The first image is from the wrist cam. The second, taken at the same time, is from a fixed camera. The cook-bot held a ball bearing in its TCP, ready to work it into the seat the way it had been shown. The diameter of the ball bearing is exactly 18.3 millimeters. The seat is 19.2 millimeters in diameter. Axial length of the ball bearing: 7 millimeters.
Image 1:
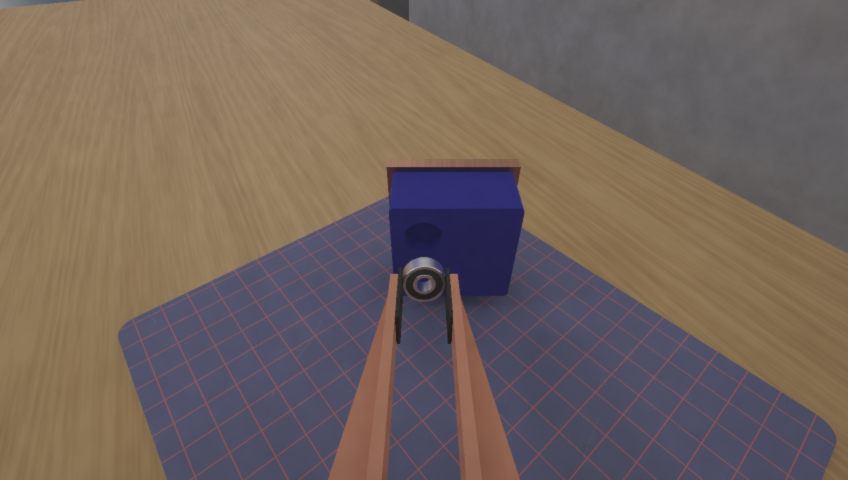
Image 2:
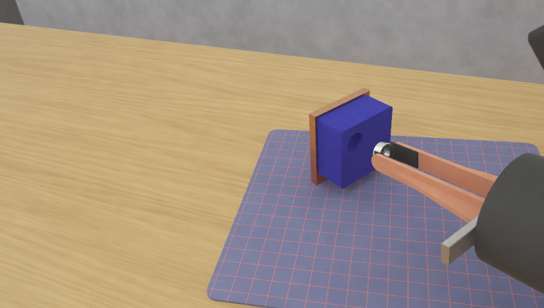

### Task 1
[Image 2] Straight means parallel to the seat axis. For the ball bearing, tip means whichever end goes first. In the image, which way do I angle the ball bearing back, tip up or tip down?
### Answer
Tip up

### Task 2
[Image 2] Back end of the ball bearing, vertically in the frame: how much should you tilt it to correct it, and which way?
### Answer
12°, down

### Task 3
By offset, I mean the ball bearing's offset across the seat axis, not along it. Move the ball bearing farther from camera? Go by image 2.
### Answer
Yes

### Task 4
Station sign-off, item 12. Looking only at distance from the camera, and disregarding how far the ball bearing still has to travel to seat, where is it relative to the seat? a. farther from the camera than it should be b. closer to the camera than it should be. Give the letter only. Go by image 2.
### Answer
b

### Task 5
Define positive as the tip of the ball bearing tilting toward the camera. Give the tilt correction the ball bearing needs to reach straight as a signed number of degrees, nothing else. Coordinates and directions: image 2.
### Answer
8

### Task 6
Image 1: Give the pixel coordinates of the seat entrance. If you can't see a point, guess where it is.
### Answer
(423, 237)

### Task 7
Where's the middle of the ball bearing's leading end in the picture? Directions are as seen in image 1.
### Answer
(423, 275)

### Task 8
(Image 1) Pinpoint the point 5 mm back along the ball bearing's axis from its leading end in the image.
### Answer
(424, 281)

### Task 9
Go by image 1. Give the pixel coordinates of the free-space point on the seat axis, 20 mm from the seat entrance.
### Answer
(423, 266)

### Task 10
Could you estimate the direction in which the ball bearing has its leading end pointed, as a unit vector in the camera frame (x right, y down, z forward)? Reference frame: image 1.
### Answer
[-0.04, -0.48, 0.88]

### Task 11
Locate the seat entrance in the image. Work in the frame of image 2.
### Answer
(355, 142)

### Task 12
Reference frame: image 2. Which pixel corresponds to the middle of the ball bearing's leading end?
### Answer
(380, 152)

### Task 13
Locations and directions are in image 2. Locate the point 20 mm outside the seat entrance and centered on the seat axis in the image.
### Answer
(371, 152)

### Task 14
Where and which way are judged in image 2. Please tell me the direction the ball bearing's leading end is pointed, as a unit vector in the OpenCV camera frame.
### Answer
[-0.60, -0.20, 0.77]

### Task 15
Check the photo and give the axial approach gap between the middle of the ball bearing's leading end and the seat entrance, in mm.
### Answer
30

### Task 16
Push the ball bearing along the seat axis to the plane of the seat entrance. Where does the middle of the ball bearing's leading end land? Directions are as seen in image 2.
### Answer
(355, 138)

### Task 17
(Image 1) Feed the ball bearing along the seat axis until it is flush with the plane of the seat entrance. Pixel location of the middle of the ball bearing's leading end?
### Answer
(423, 230)
